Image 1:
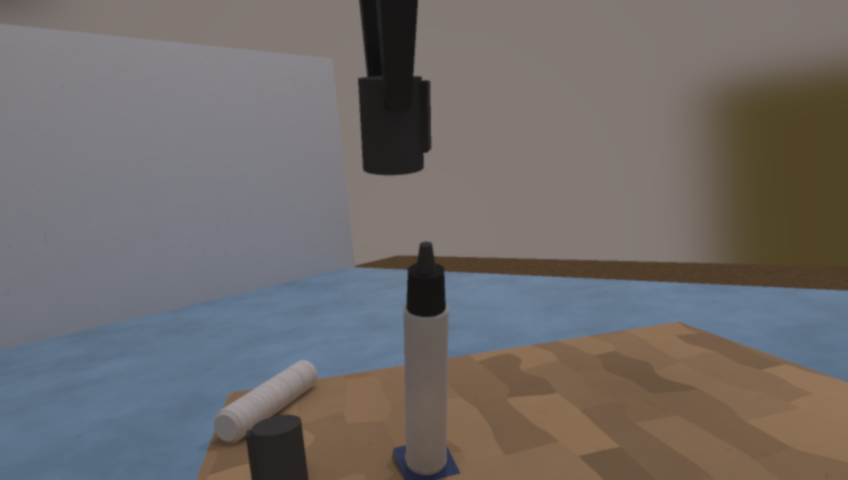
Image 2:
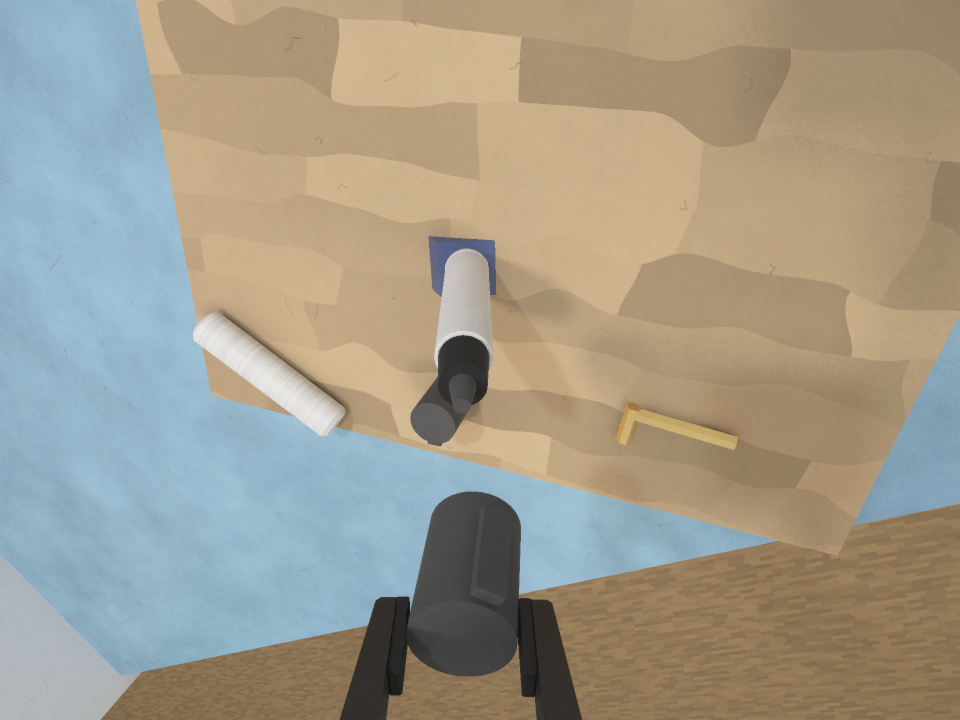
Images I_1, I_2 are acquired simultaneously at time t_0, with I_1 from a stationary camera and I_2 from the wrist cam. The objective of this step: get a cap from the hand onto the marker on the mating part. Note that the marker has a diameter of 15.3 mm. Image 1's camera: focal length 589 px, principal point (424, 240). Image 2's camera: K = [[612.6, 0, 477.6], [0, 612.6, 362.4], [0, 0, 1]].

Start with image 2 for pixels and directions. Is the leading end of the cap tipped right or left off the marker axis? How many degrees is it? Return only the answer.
Right, 5°

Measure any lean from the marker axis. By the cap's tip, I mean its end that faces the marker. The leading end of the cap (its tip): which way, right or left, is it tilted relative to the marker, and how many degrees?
Right, 5°

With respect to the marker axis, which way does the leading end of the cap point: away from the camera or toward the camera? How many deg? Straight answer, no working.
0°

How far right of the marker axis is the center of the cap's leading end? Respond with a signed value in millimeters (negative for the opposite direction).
+3.8

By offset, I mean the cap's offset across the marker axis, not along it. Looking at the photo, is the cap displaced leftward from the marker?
No

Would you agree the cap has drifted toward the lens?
No

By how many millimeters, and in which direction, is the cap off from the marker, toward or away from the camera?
12.2 mm away from the camera
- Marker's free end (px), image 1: (426, 244)
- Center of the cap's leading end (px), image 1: (393, 169)
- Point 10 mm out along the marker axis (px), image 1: (426, 218)
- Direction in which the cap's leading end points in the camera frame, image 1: [0.02, 0.95, 0.32]
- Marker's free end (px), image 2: (461, 406)
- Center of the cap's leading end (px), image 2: (475, 526)
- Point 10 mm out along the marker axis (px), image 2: (461, 428)
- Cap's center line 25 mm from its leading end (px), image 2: (463, 619)
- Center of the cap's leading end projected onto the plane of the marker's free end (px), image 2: (475, 445)
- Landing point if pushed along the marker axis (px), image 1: (395, 251)

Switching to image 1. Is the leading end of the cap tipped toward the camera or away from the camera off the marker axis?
Toward

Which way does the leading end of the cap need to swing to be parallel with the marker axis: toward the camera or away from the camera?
Away
